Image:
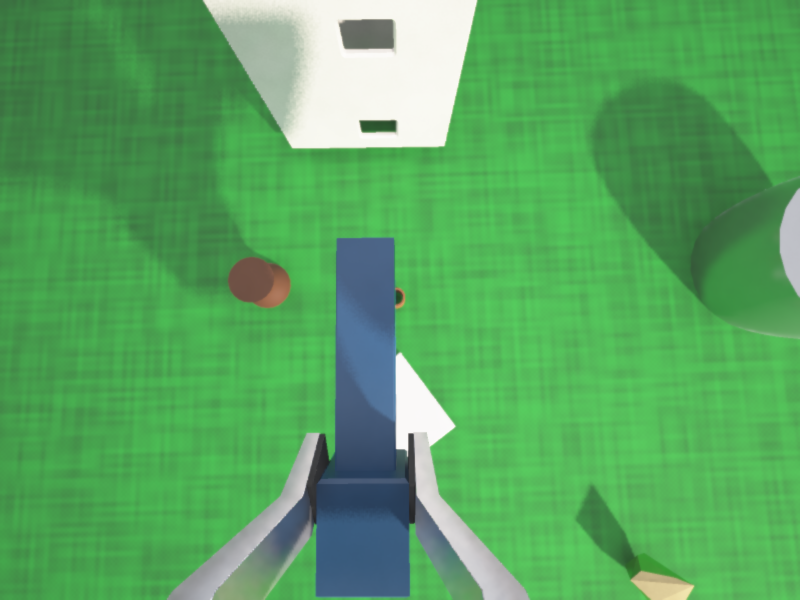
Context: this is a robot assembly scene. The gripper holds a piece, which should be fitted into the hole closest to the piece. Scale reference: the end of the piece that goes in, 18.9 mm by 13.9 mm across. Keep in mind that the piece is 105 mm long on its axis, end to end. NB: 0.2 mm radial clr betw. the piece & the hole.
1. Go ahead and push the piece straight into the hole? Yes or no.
Yes. It's lined up and straight, so guide it straight in.
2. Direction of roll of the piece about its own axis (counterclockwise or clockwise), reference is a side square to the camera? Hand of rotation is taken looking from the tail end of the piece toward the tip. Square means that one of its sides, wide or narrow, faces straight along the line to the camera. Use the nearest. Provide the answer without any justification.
counterclockwise
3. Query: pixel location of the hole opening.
(367, 39)
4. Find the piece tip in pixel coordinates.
(367, 243)
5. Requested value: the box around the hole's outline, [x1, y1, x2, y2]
[336, 21, 394, 55]
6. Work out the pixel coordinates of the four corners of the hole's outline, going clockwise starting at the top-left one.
(336, 22), (393, 21), (394, 55), (343, 55)
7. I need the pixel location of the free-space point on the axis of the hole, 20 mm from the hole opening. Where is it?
(367, 91)
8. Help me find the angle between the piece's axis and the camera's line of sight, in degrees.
75°
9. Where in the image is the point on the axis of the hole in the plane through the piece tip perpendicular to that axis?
(367, 243)
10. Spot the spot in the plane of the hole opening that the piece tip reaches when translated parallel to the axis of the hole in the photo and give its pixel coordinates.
(366, 39)
